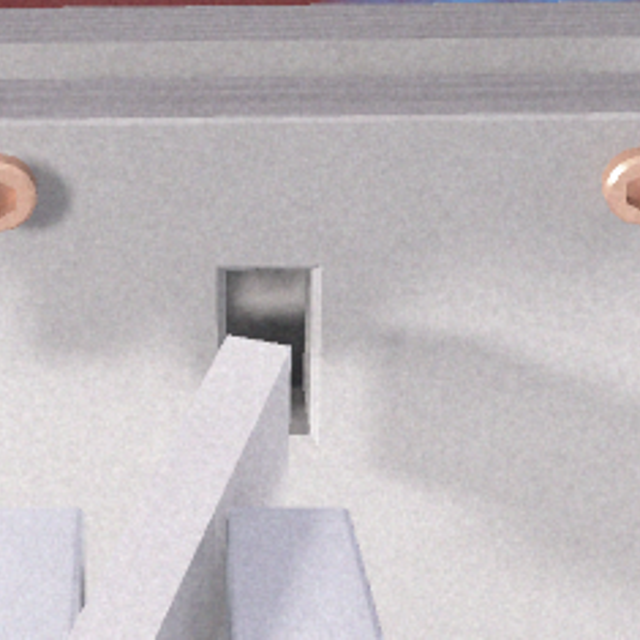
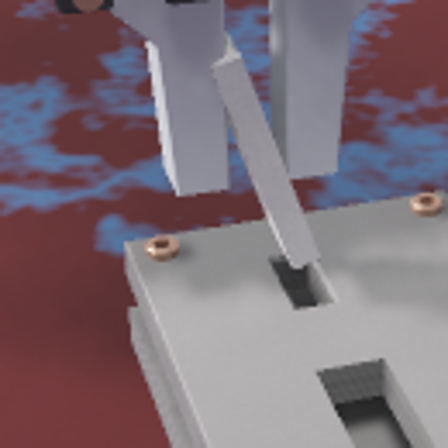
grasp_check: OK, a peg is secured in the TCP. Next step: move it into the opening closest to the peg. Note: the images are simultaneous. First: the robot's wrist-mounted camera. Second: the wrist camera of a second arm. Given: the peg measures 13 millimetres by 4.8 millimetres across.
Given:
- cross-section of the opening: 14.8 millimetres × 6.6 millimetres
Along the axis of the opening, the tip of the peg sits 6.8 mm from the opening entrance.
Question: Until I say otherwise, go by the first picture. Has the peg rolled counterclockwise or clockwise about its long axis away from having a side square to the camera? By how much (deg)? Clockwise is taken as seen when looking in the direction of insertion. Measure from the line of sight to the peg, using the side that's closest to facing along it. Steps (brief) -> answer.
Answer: Across its tip, its midline runs from (238,407) to (282,415)
Square to the camera, that would run from (239,401) to (280,422)
So it's rolled about 20° counterclockwise
Answer: 20° counterclockwise
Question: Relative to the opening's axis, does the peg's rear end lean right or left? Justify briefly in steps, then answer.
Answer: Tip at (260,411)
20 mm back along its center line: (179,584)
If it were straight, that would be at (276,595)
The difference has a component of 95.8 px left
At about 15.43 px/mm, that's 95.8 / 15.43 = 6.2 mm
Its rear end leans asin(6.2 / 20) = 18° that way, so its tip points right
Answer: Left
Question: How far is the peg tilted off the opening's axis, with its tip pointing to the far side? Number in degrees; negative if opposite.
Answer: 2
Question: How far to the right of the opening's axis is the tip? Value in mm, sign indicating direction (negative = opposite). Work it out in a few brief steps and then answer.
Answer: Tip at (260,411), opening at (268,358)
Gap along the axis ≈ 6.8 mm
Pushed straight in, it lands at (255,359)
Its miss has a component of 13.0 px left
Scale that way ≈ 12.91 px/mm
Offset = 13.0 / 12.91 = 1.0 mm
Answer: -1.0
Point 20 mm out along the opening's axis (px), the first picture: (285,526)
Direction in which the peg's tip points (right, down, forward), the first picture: [0.31, -0.31, 0.90]
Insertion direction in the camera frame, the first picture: [0.00, -0.32, 0.95]
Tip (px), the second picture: (296,246)
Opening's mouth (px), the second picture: (302,279)
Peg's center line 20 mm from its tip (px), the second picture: (258,150)
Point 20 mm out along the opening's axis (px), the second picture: (302,175)
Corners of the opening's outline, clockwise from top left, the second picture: (271,259), (308,253), (335,300), (296,307)
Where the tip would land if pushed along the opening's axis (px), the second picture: (297,280)
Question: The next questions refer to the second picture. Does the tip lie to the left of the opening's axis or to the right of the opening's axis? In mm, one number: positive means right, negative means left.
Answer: -1.0
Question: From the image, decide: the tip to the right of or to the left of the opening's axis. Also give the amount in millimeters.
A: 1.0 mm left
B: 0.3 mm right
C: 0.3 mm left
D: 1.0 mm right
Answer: A
